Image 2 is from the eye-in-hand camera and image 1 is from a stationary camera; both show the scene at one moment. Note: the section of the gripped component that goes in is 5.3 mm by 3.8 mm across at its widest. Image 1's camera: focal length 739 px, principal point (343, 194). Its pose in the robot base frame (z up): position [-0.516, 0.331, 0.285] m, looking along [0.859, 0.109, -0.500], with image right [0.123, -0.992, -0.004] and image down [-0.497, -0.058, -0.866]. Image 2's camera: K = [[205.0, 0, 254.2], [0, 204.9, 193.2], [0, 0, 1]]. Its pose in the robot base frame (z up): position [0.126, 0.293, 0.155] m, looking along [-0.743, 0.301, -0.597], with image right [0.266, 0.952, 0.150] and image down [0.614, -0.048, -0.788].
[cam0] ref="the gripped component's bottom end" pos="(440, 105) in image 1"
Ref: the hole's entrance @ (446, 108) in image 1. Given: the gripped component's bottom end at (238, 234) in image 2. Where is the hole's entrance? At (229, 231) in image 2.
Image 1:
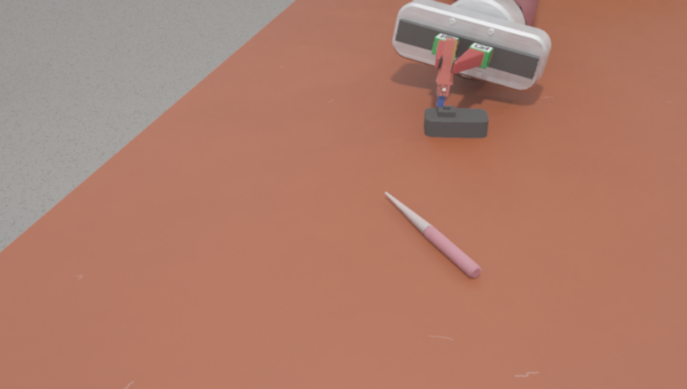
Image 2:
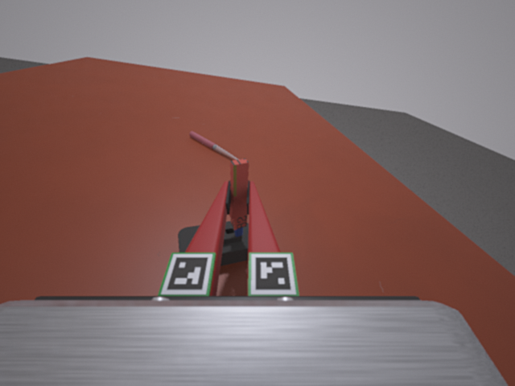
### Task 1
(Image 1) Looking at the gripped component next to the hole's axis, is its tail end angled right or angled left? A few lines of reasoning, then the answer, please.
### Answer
Tip at (440, 105)
50 mm back along its center line: (450, 46)
If it were straight, that would be at (444, 45)
The difference has a component of 6.5 px right
At about 1.31 px/mm, that's 6.5 / 1.31 = 5.0 mm
Its tail end leans asin(5.0 / 50) = 6° that way, so its tip points left
Answer: right
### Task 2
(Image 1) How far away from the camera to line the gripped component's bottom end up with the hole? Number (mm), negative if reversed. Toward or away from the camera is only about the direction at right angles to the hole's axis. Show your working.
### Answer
Image 1: tip at (440, 105), hole at (446, 108)
Image 2: tip at (238, 234), hole at (229, 231)
Let g be the gap along the axis, d the offset away from image 1's camera, and s the offset to the right in image 1
s ≈ -5.3 mm
In image 1 it looks 1.7 mm out along the axis: 0.92 g + 0.39 d = 1.7
In image 2 it looks -1.4 mm out along the axis: 0.67 g - 0.72 d - 0.18 s = -1.4
Solving: g = 0.3 mm, d = 3.6 mm
Answer: -3.6
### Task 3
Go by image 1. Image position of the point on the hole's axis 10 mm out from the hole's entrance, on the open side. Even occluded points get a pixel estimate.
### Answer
(447, 96)
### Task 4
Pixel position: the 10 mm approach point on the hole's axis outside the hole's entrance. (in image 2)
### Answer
(231, 220)
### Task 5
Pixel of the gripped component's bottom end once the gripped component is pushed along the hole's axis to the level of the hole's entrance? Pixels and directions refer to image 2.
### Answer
(238, 234)
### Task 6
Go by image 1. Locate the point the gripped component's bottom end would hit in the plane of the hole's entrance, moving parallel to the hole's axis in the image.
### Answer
(440, 106)
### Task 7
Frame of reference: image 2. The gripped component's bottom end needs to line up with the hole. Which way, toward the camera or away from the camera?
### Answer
away
